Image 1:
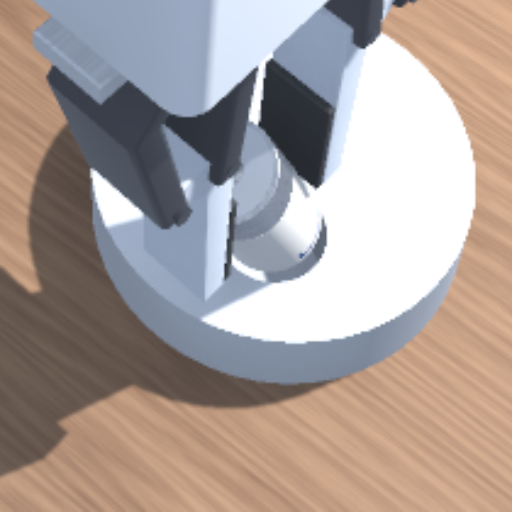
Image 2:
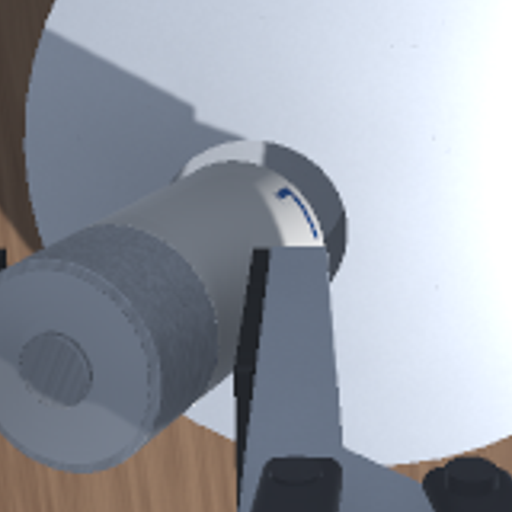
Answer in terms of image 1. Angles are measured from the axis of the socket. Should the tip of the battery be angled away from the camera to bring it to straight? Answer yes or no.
no

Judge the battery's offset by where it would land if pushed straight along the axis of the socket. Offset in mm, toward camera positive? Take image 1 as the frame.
0.8 mm

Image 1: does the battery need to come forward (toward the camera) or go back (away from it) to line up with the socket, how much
back, 0.8 mm

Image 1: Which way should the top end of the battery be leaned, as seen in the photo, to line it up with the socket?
Right

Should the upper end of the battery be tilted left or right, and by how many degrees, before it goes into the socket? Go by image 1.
Right, 14 degrees
